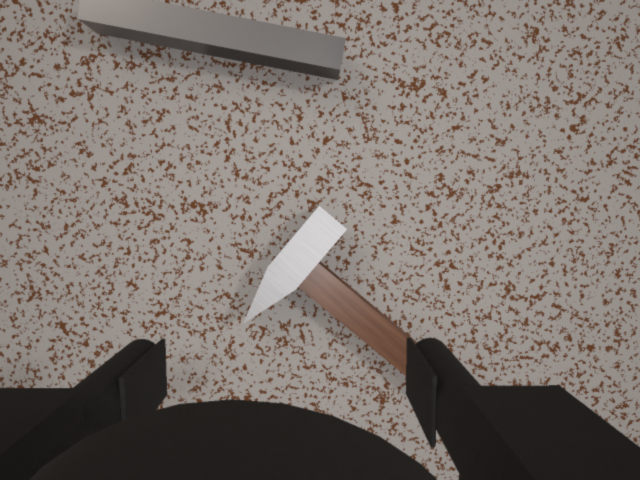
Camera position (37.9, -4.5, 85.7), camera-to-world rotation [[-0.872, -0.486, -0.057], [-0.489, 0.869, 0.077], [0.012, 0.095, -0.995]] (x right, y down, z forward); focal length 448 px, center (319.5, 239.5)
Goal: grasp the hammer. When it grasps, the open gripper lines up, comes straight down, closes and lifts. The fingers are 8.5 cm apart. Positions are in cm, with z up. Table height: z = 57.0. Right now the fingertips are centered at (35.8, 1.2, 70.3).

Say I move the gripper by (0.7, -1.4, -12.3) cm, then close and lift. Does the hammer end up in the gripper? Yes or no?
Yes

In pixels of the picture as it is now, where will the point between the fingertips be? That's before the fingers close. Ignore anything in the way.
(300, 268)

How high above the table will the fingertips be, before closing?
1.0 cm

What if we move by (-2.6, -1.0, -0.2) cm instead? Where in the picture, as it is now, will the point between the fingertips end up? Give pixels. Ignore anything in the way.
(363, 373)

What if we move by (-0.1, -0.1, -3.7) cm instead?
(294, 334)

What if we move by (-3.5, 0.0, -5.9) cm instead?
(356, 354)

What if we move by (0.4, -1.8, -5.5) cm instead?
(305, 287)
